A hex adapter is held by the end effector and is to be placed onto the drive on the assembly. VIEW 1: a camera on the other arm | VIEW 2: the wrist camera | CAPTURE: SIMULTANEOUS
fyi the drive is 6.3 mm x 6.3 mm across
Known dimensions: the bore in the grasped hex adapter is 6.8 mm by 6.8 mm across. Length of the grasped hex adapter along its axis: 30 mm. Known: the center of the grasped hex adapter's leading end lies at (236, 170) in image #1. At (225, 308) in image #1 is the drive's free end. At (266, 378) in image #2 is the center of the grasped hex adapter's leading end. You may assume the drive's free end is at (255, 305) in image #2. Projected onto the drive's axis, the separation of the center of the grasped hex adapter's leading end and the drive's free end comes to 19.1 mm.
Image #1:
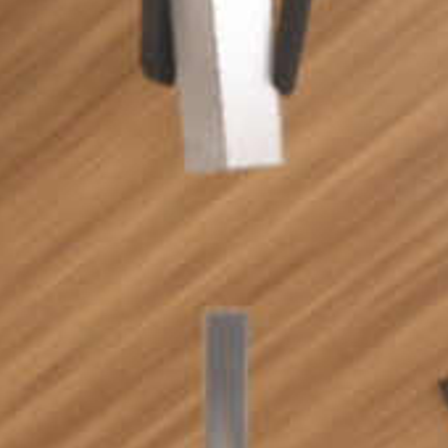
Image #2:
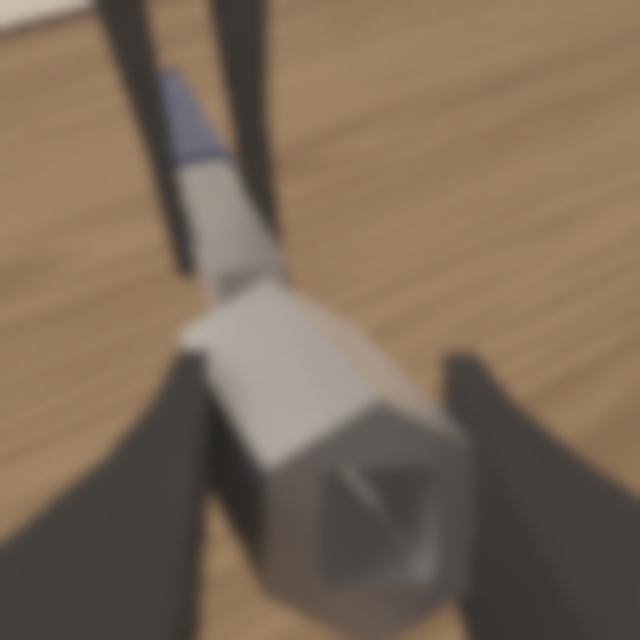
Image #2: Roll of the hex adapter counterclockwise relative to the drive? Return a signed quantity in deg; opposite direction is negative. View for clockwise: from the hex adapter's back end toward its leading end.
-11
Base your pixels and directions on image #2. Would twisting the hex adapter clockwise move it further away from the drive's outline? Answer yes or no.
Yes
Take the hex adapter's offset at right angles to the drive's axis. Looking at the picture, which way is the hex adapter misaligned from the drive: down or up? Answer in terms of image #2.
Down
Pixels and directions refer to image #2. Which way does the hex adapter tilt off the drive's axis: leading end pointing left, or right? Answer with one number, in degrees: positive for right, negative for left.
-6
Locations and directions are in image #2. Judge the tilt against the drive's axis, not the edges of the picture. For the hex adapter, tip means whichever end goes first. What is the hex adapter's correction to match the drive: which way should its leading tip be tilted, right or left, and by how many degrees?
Right, 6 degrees
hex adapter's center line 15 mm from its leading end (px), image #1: (227, 54)
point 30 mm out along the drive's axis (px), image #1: (227, 85)
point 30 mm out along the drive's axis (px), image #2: (302, 409)
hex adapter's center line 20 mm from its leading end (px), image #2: (333, 468)
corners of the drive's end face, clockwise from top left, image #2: (216, 279), (282, 266), (294, 331), (228, 344)
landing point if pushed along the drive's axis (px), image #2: (241, 316)
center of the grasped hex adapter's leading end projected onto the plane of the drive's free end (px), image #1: (234, 308)
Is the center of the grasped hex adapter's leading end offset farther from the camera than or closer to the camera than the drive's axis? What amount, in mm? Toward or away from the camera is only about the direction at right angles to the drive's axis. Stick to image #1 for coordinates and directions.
0.7 mm farther
